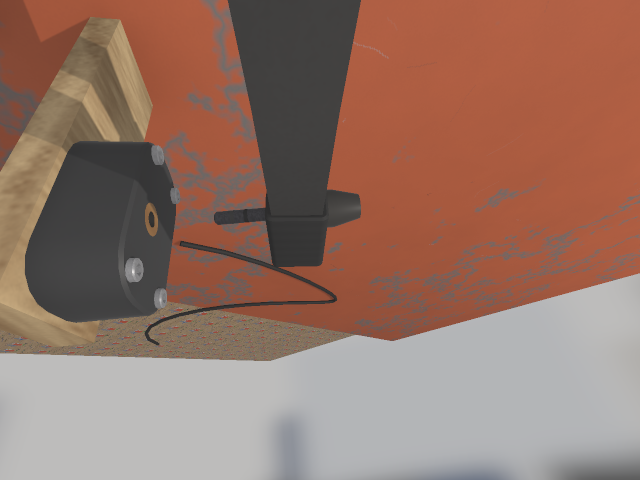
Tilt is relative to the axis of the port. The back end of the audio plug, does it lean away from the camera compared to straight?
No
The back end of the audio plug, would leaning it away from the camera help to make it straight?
Yes
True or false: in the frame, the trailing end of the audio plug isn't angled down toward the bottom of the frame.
True
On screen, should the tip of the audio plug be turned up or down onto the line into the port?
up
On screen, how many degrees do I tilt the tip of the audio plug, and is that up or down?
3°, up
